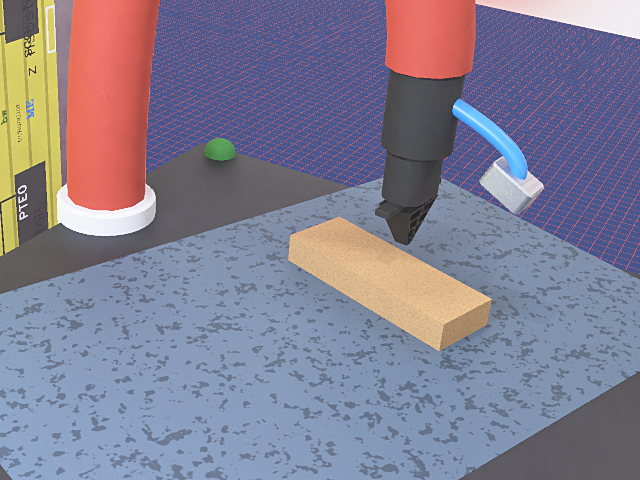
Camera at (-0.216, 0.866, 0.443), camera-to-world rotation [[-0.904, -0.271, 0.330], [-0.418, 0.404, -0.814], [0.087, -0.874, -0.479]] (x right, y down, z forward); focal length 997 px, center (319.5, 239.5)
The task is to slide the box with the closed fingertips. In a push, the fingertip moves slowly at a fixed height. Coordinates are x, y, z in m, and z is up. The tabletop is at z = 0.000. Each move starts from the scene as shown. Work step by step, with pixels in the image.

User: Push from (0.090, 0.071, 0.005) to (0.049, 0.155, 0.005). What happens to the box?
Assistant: Center of mass: (385, 278)
Path: (337, 217) to (342, 267)
Looking along the push, its line passes 0.035 m right of the center of mass.
Pushing on the right turns it counterclockwise.
Answer: It slides, and turns counterclockwise by about 30° (seen from above).

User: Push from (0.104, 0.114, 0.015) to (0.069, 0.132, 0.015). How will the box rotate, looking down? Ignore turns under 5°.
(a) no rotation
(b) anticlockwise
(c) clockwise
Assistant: Center of mass: (385, 278)
Path: (306, 222) to (333, 240)
The line of the push goes through the center of mass.
That leaves almost no lever to turn it.
Answer: a

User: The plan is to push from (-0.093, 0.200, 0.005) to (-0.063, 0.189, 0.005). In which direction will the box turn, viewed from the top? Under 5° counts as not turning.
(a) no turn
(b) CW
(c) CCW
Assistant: Center of mass: (385, 278)
Path: (482, 341) to (451, 323)
The line of the push goes through the center of mass.
That leaves almost no lever to turn it.
Answer: a
